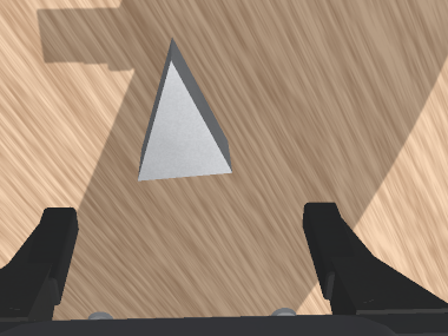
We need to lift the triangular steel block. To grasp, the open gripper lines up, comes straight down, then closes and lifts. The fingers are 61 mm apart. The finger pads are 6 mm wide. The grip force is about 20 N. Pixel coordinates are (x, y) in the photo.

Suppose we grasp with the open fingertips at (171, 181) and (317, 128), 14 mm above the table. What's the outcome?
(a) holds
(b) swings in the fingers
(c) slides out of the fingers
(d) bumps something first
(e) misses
c
